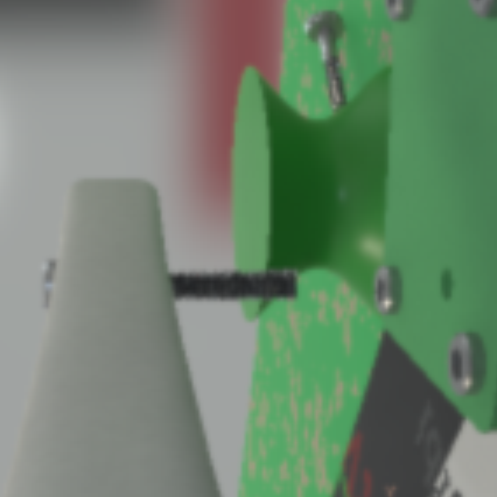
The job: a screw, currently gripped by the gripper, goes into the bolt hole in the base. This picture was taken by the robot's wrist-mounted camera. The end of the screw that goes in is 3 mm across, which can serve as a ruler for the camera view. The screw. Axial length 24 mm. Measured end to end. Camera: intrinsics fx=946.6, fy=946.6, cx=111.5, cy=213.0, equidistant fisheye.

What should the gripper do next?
It's lined up and straight, so guide it straight in.
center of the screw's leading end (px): (295, 285)
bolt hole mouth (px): (446, 283)
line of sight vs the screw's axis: 79 degrees
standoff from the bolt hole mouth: 15.3 mm
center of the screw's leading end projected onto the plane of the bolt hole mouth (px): (446, 283)
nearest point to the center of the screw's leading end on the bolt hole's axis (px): (295, 285)
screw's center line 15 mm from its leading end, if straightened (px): (137, 286)
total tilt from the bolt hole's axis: 0 degrees
